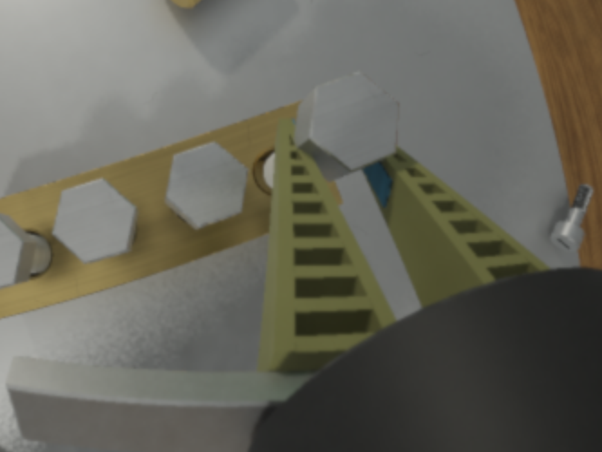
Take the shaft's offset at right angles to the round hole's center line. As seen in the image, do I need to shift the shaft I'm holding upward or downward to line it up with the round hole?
upward
